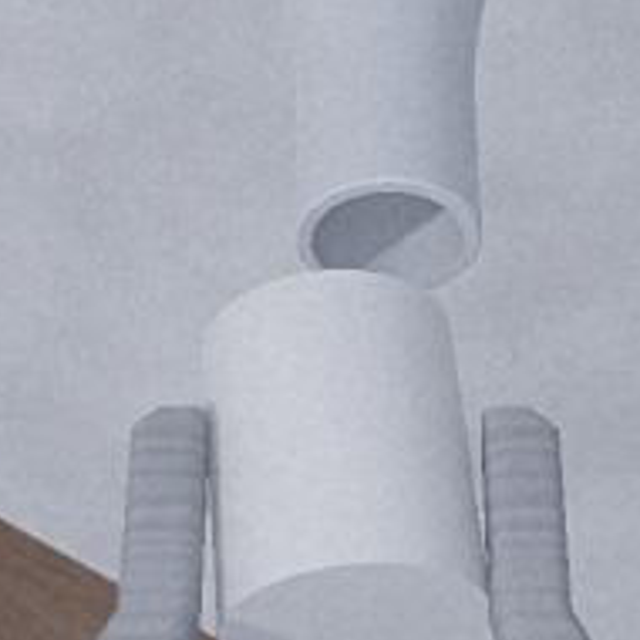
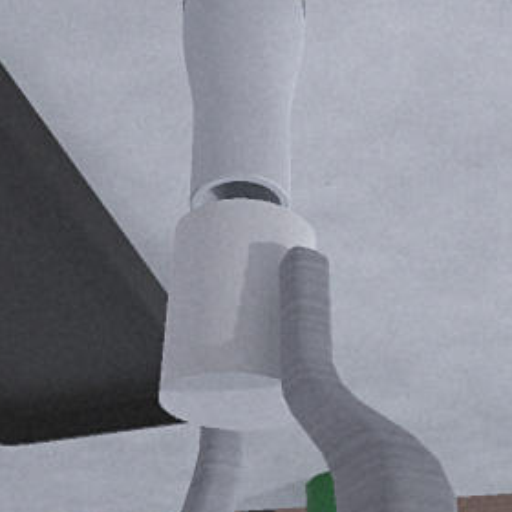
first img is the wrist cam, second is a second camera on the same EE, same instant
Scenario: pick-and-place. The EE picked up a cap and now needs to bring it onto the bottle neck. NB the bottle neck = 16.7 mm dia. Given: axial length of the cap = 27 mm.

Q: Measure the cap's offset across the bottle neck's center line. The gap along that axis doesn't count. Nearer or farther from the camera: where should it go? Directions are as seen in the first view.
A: nearer

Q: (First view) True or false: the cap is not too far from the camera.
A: False

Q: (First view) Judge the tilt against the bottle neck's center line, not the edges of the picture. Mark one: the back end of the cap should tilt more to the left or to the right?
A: left

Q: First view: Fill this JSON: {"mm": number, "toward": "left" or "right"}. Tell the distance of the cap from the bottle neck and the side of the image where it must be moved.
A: {"mm": 5.3, "toward": "right"}

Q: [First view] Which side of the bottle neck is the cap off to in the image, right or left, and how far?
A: Left, 5.3 mm
